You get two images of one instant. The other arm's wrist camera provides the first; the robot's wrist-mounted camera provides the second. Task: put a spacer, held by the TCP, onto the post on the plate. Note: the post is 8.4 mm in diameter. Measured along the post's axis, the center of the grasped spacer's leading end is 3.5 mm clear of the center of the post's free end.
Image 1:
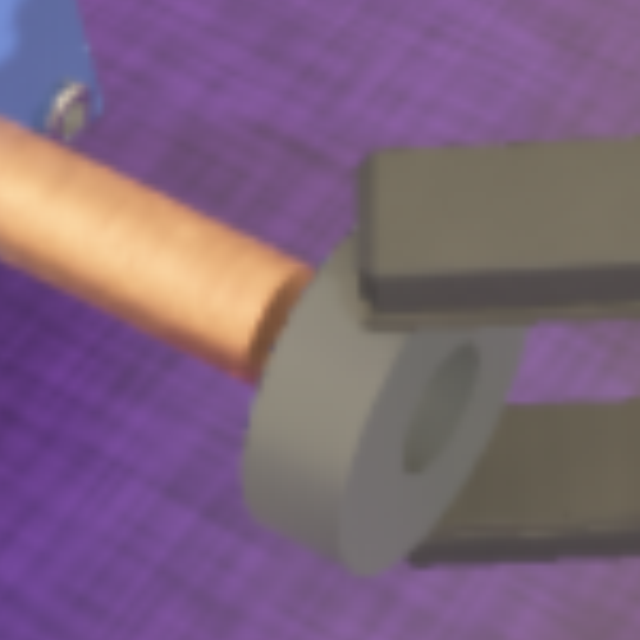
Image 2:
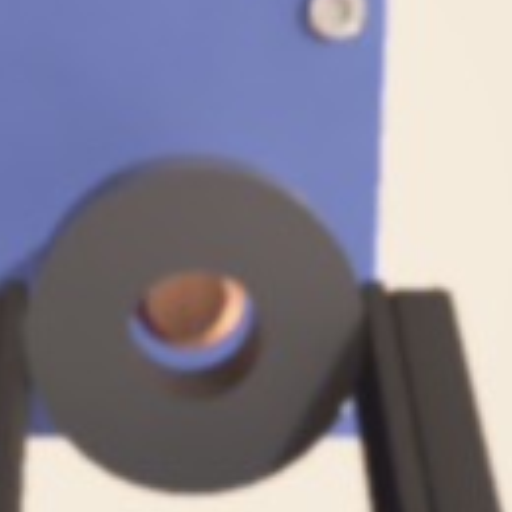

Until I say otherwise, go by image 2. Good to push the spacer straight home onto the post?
Yes. It's lined up and straight, so guide it straight on.
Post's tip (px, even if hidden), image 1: (298, 335)
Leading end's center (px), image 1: (343, 360)
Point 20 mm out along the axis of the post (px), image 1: (573, 471)
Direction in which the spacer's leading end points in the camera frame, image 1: [-0.86, -0.40, 0.32]
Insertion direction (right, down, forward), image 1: [-0.86, -0.40, 0.32]
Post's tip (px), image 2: (187, 299)
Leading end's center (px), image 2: (189, 309)
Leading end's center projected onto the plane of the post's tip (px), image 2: (186, 297)
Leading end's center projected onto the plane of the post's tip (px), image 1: (297, 337)
